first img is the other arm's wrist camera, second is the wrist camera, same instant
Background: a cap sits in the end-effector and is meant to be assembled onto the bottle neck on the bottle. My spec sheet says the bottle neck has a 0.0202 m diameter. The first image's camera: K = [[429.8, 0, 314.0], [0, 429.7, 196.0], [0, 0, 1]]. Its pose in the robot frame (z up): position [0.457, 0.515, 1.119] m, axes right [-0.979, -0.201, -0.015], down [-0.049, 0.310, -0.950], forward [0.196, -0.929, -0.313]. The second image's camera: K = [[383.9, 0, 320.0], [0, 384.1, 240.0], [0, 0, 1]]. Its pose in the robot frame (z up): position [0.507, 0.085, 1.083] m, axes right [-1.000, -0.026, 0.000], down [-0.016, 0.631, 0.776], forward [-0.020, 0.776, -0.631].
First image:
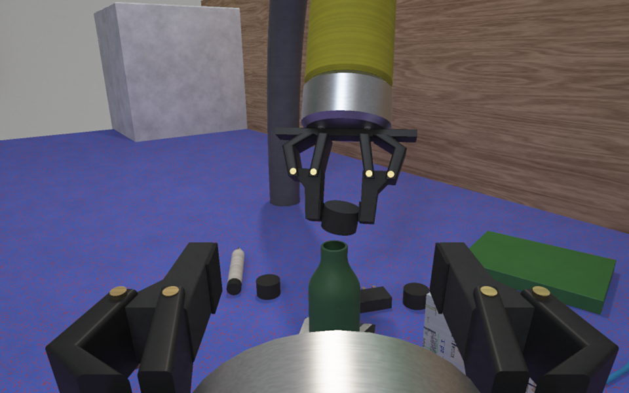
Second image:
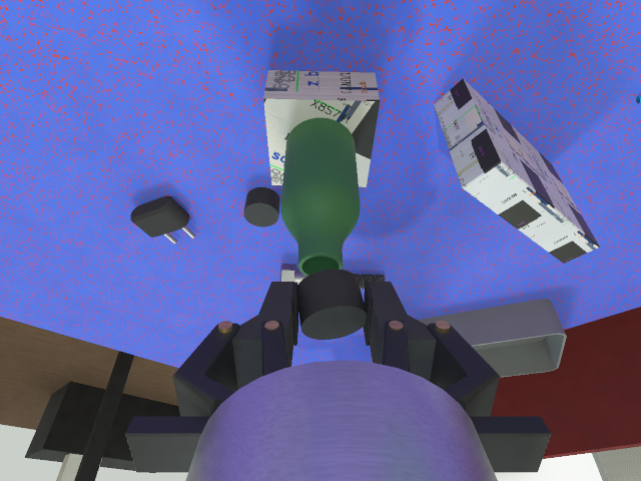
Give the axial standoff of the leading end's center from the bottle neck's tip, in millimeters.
12.7
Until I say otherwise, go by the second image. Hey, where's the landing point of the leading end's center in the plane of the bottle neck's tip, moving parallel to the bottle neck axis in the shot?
[326, 262]
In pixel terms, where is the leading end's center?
[327, 287]
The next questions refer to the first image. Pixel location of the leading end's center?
[338, 228]
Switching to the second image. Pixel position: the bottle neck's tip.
[320, 267]
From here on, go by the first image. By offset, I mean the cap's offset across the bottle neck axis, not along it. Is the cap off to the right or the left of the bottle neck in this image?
The right
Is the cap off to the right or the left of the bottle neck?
It's off to the right.
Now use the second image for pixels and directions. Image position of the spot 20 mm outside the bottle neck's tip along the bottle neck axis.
[320, 306]
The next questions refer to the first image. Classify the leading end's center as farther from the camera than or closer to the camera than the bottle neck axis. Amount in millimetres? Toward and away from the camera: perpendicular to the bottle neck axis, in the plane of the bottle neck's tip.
3.0 mm farther
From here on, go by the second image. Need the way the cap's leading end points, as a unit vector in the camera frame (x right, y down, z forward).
[-0.16, -0.75, 0.64]
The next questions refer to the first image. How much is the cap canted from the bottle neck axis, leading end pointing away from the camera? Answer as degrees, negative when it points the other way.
0
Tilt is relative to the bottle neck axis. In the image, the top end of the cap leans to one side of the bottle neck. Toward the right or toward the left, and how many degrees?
Toward the right, 9°
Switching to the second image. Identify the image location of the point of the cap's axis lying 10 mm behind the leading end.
[331, 308]
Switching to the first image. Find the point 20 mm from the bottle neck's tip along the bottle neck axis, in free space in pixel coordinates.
[334, 220]
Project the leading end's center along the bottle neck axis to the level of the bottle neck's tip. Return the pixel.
[338, 243]
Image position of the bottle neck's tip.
[334, 245]
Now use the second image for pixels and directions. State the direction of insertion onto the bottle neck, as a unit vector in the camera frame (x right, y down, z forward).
[0.00, -0.78, 0.63]
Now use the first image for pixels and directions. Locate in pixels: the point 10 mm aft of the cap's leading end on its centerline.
[340, 215]
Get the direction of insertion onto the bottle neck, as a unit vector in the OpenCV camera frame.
[0.02, 0.95, 0.31]
